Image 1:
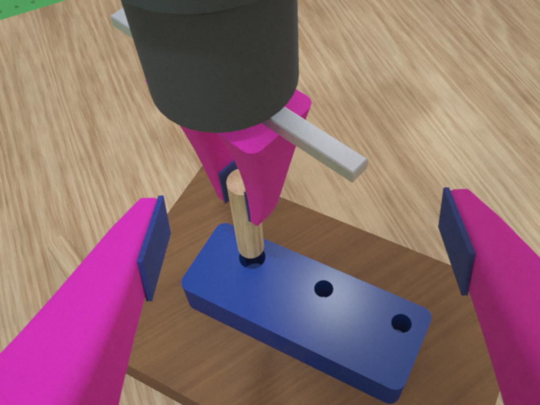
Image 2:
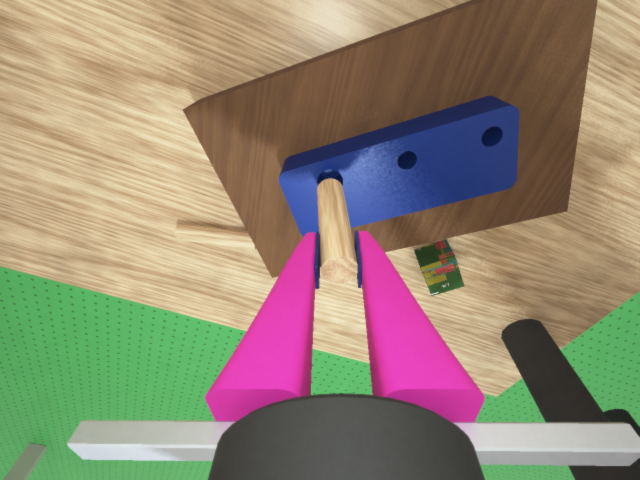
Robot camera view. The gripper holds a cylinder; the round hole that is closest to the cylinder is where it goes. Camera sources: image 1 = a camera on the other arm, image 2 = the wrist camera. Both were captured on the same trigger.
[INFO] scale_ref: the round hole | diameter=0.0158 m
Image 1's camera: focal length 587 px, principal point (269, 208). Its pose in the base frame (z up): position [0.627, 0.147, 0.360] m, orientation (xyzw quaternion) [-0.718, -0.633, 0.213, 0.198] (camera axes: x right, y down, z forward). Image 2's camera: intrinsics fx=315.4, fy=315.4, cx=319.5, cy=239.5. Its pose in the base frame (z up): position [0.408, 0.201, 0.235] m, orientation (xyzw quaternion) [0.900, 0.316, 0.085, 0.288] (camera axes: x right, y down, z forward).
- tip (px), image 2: (330, 190)
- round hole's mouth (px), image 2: (330, 182)
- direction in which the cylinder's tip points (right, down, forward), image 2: [-0.03, -0.59, 0.81]
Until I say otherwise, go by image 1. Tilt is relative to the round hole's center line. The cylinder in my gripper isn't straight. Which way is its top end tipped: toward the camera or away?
Toward the camera.
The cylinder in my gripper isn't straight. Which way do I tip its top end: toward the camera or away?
Away from the camera.
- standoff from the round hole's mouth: 0.0122 m
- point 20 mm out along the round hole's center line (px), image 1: (249, 239)
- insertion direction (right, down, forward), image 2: [0.03, -0.57, 0.82]
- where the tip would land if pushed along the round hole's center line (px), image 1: (252, 256)
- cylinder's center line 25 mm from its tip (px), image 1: (248, 225)
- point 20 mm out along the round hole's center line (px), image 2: (330, 197)
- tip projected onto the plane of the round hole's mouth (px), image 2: (330, 181)
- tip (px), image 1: (250, 246)
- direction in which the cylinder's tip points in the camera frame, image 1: [0.03, 0.50, 0.86]
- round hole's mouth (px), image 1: (252, 257)
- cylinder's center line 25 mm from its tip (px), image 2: (332, 213)
